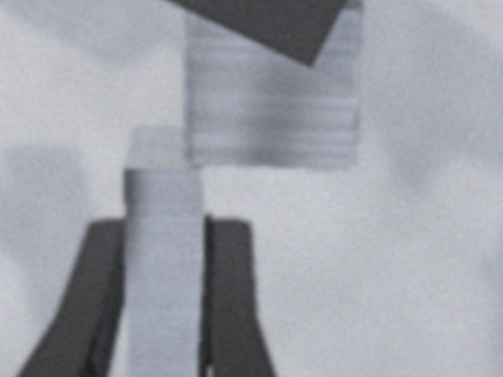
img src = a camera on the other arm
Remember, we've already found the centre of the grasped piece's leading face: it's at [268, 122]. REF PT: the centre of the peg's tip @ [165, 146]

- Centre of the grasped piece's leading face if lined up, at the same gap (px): [165, 123]
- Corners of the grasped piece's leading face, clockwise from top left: [196, 81], [341, 87], [358, 173], [181, 166]
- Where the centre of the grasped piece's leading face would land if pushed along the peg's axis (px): [268, 145]

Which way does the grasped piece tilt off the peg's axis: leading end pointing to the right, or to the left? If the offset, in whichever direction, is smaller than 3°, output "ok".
ok
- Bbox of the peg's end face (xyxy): [122, 126, 204, 169]
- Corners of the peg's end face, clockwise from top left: [132, 126], [204, 126], [202, 169], [122, 169]
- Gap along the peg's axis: 2.5 mm
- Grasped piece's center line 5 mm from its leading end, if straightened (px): [269, 75]
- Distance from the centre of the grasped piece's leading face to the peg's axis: 10.3 mm
